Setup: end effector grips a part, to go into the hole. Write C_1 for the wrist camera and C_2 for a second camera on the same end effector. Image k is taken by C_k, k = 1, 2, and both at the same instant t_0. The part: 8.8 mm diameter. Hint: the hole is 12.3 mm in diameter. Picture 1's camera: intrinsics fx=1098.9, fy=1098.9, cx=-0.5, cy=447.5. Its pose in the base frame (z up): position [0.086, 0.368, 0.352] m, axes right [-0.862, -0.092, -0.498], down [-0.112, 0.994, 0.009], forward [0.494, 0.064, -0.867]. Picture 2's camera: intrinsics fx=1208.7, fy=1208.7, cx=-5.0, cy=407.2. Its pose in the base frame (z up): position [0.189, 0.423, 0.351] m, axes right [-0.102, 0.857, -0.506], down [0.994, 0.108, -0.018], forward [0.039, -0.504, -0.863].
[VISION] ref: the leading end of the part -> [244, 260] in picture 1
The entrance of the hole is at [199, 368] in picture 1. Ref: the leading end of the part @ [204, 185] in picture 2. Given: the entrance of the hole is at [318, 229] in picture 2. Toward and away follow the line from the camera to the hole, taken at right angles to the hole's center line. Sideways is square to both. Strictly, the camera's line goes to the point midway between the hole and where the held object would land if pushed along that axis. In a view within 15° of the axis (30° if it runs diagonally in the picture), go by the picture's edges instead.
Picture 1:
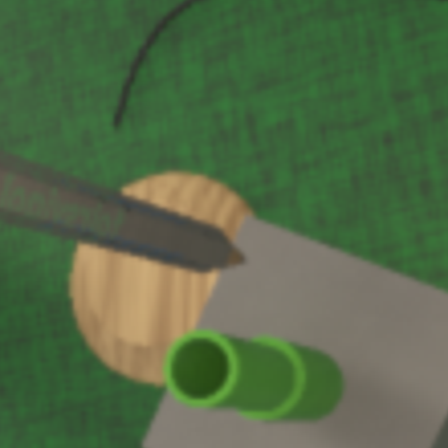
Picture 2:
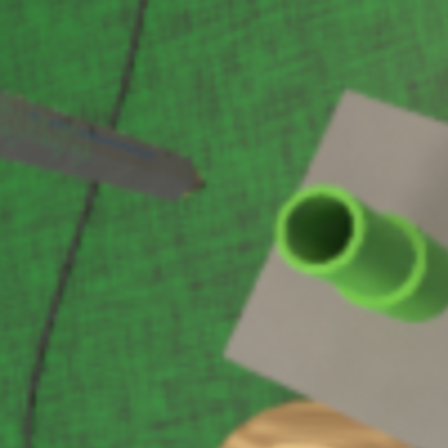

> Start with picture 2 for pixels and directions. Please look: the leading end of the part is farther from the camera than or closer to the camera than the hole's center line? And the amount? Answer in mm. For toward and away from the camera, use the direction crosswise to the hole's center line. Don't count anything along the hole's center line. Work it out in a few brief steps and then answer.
Picture 2: leading end at [204, 185], hole at [318, 229]
Picture 1: leading end at [244, 260], hole at [199, 368]
Let g be the gap along the axis, d the offset away from picture 2's camera, and s the offset downward in picture 2
s ≈ 2.2 mm
In picture 2 it looks 21.5 mm out along the axis: 0.31 g + 0.95 d - 0.02 s = 21.5
In picture 1 it looks -4.9 mm out along the axis: 0.34 g - 0.32 d + 0.89 s = -4.9
Solving: g = 0.9 mm, d = 22.4 mm
Final answer: Farther, 22.4 mm
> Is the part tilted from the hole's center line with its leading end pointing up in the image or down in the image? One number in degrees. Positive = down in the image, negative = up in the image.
-3
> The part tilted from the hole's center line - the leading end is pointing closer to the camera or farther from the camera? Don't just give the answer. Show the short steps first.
If it were straight, the part would be seen about 23° from end-on
It's seen about 21° from end-on
Its back end leans 23 - 21 = 2° closer to the camera, so its leading end points farther from the camera
Final answer: Farther
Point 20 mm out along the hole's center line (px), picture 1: [162, 362]
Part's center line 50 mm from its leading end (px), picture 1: [122, 224]
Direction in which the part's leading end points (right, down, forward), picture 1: [0.56, -0.03, 0.83]
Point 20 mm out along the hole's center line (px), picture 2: [283, 210]
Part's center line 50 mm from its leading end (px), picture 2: [86, 149]
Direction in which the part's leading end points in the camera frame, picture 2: [0.49, -0.06, 0.87]
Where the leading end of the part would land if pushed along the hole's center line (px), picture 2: [205, 186]
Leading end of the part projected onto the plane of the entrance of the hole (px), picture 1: [245, 261]
